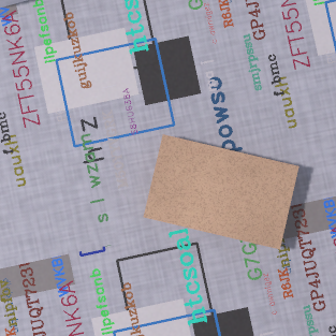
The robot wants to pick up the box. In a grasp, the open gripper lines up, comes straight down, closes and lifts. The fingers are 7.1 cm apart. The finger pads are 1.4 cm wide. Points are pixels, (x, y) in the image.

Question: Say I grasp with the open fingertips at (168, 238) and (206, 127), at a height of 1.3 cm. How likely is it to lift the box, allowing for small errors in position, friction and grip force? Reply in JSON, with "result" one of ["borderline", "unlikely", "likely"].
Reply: {"result": "likely"}
